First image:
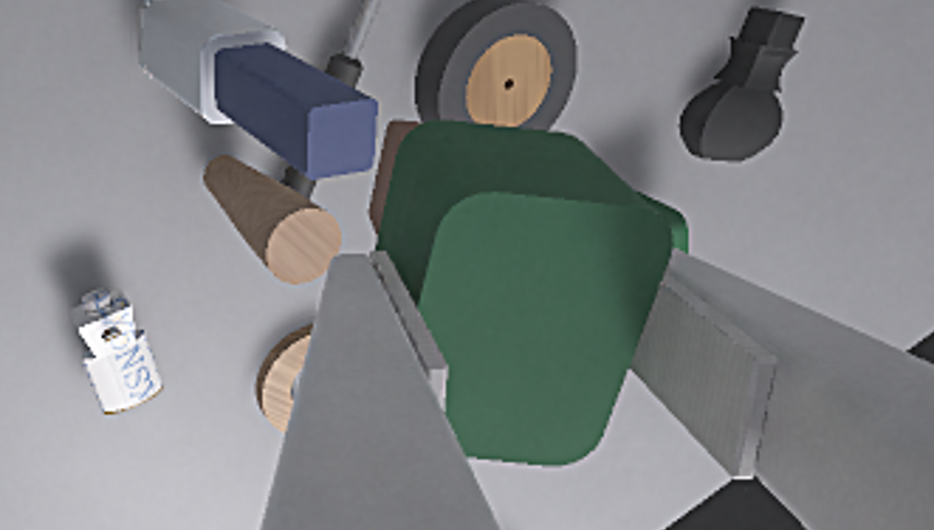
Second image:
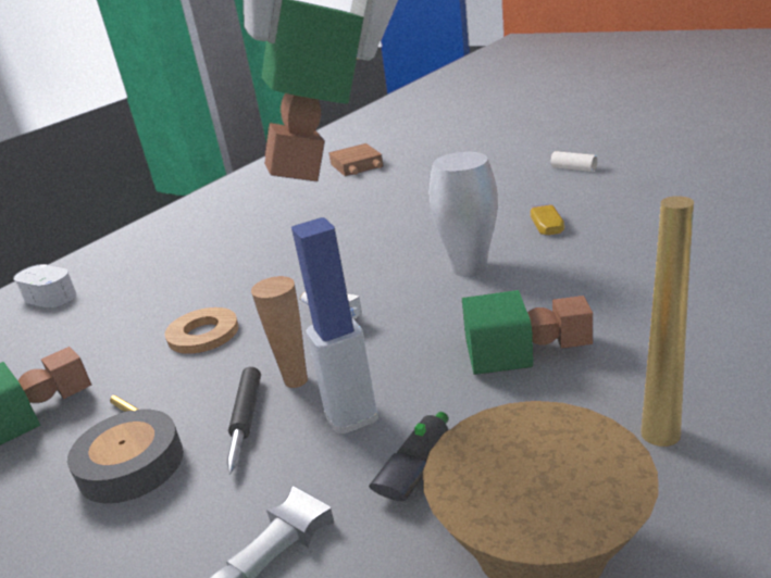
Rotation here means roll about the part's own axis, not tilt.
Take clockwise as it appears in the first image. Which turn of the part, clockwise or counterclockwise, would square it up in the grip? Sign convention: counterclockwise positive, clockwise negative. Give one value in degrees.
8.3
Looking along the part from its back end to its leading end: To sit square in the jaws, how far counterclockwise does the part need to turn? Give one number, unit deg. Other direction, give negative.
8.3
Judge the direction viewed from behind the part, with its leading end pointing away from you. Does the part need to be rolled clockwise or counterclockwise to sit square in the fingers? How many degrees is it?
Counterclockwise, 8.3°
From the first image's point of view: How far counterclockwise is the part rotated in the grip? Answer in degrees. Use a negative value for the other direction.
-8.3
